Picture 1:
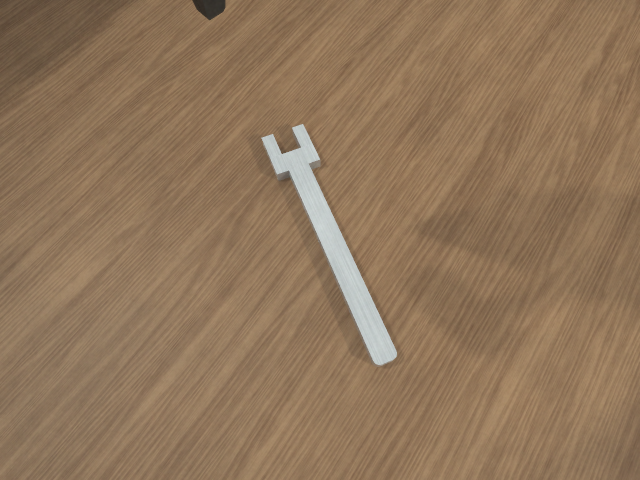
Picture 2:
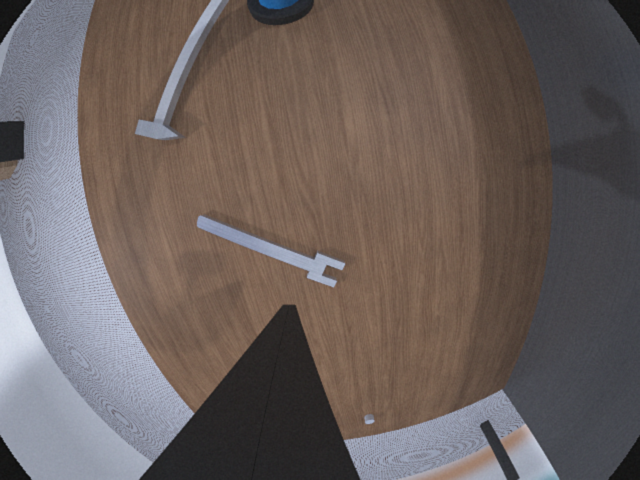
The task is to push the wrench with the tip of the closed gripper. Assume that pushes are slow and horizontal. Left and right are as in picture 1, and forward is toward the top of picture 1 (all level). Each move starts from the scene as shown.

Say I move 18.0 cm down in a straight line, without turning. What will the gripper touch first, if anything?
The table

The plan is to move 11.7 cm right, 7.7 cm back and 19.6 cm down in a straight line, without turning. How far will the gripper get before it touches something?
About 21.5 cm

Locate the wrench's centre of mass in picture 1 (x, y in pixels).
(323, 224)

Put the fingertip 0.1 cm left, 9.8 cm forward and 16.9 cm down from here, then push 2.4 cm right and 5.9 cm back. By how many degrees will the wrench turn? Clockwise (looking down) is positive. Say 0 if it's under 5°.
0

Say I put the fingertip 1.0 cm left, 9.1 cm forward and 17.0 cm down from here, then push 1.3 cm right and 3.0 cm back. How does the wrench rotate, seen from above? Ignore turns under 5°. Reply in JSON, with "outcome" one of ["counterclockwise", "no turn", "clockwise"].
{"outcome": "no turn"}

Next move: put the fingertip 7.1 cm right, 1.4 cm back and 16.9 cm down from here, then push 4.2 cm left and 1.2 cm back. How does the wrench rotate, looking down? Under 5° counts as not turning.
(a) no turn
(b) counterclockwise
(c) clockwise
c

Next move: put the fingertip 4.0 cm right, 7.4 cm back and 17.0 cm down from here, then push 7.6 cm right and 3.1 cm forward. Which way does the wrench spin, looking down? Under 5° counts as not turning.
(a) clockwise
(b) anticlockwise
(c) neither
b

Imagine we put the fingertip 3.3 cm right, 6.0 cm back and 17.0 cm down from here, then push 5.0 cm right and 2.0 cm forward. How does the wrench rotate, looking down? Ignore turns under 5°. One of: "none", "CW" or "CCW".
CCW
